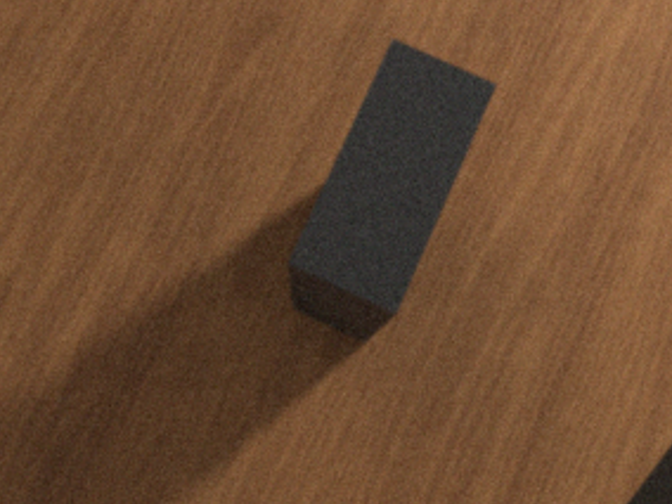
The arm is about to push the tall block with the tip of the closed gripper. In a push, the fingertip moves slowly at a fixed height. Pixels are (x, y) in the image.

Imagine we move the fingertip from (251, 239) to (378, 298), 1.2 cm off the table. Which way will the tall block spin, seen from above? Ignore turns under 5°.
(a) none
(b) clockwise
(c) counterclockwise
c
